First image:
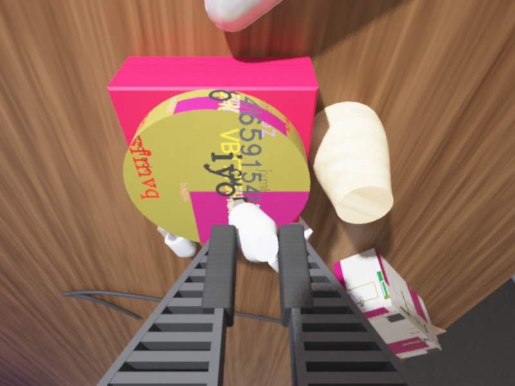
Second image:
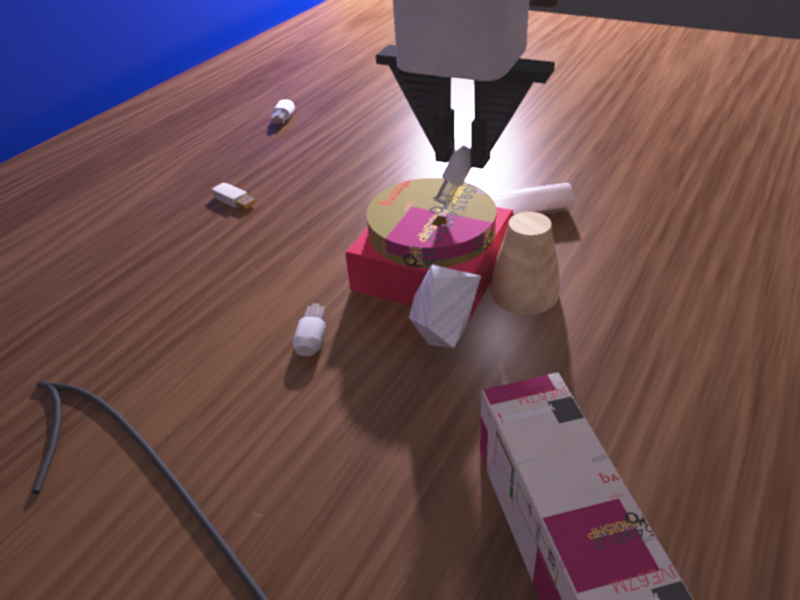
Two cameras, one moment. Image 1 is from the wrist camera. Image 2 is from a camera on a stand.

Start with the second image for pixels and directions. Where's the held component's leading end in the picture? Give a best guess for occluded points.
(440, 201)
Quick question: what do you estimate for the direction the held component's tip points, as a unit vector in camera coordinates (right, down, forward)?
[-0.45, 0.83, 0.33]
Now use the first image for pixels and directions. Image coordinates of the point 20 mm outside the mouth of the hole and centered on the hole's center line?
(239, 238)
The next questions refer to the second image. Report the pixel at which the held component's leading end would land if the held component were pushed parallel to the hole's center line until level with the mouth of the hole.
(441, 215)
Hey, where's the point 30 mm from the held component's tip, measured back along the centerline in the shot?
(462, 160)
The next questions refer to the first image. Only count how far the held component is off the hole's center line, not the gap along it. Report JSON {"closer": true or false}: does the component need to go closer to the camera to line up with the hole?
{"closer": false}
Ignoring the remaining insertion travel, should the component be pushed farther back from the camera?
Yes.
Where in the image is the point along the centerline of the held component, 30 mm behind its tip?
(257, 236)
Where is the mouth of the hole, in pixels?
(240, 205)
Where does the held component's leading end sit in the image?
(236, 212)
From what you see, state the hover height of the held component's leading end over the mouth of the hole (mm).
10.3 mm
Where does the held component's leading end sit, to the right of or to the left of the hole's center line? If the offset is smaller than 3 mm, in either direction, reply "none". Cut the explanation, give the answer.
none
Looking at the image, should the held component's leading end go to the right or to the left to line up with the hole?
Right
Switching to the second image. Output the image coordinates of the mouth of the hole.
(439, 220)
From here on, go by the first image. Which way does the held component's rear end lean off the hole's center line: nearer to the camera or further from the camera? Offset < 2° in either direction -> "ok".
Nearer
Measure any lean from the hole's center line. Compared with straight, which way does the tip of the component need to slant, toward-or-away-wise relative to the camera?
Toward the camera
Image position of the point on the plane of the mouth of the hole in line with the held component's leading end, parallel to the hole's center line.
(237, 196)
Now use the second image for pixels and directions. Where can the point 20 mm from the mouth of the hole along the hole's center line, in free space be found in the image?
(438, 194)
